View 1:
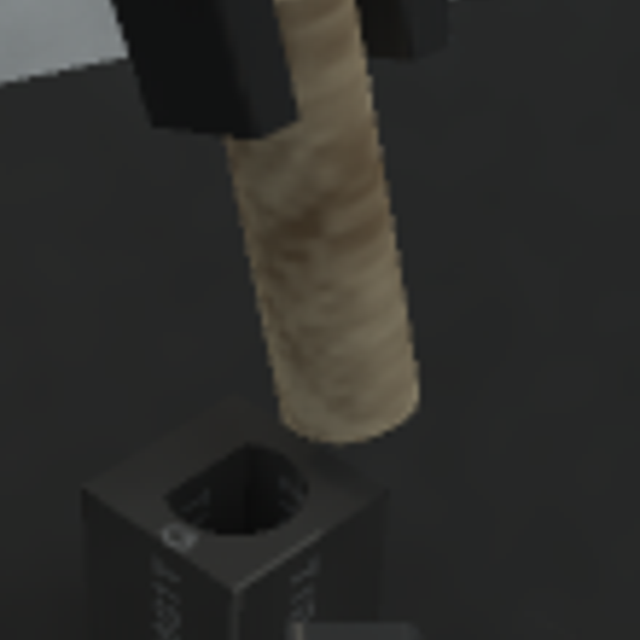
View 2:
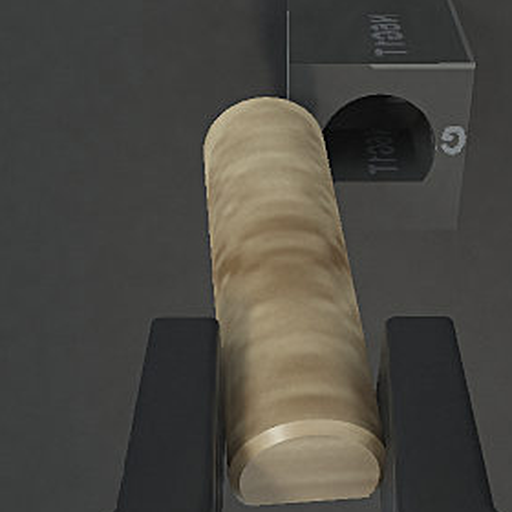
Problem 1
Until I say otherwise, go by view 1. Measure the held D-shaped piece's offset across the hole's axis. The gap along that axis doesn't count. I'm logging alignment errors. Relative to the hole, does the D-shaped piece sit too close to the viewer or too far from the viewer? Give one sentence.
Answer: It sits too far from the viewer.
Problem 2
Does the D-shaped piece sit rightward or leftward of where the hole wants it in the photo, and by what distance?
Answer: Rightward, 14 mm
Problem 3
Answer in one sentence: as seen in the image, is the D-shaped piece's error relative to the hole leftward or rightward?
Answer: Its error is rightward.
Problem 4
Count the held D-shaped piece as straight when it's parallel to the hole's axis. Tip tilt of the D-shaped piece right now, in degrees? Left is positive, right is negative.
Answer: -10.8°
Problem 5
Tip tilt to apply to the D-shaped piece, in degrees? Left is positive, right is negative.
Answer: +10.8°
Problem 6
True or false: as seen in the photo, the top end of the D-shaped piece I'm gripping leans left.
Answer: True
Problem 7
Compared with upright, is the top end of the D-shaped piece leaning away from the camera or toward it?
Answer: away
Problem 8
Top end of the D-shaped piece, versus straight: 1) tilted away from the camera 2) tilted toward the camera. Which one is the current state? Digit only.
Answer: 1
